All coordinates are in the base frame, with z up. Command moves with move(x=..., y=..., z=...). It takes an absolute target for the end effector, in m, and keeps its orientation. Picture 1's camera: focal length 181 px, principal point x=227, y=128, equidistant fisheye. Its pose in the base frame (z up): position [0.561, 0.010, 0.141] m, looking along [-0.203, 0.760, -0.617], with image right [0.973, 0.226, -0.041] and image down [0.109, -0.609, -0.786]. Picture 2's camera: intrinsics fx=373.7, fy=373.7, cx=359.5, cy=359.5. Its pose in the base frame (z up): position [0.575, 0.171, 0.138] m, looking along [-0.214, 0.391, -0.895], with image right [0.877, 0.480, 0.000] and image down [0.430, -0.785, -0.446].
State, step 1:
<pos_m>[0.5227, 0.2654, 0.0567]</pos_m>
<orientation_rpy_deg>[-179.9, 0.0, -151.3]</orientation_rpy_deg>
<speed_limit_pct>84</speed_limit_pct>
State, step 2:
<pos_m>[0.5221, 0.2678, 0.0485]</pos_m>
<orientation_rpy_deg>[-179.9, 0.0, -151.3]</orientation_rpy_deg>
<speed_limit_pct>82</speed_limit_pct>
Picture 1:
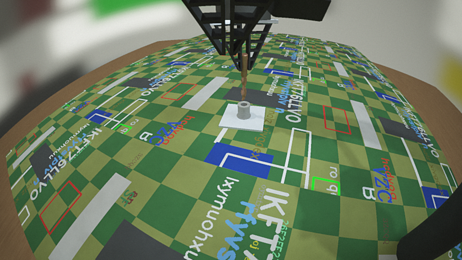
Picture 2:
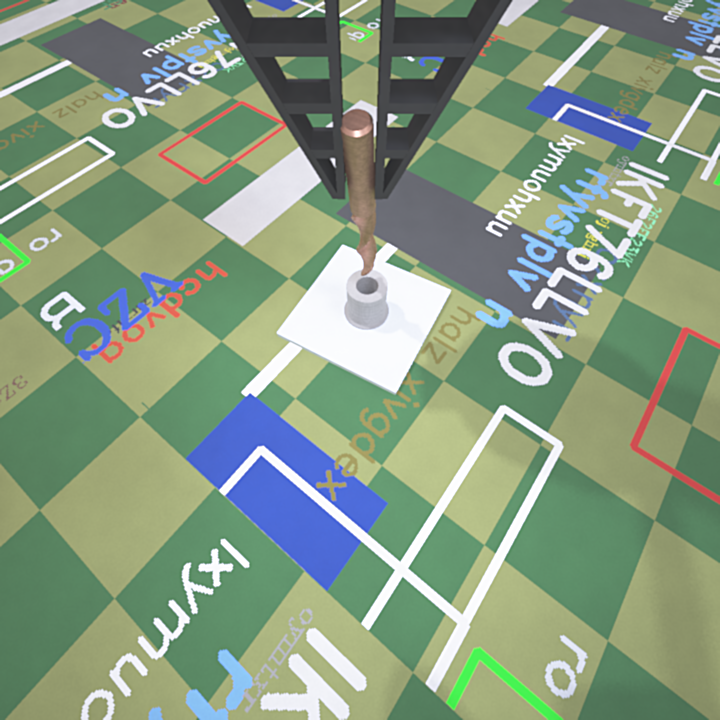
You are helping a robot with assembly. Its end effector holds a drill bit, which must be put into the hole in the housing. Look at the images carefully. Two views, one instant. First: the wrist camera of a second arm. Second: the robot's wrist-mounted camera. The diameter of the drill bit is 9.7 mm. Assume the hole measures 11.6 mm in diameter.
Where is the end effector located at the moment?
[0.5221, 0.2678, 0.0485]
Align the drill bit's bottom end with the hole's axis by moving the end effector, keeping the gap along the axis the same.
move(x=0.5235, y=0.2649, z=0.0485)
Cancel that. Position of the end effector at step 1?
[0.5227, 0.2654, 0.0567]
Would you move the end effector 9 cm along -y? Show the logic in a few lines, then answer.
Now at [0.5221, 0.2678, 0.0485]
Move by [0.0000, -0.0900, 0.0000]
x: 0.5221 + 0.0000 = 0.5221
y: 0.2678 - 0.0900 = 0.1778
z: 0.0485 + 0.0000 = 0.0485
Answer: move(x=0.5221, y=0.1778, z=0.0485)
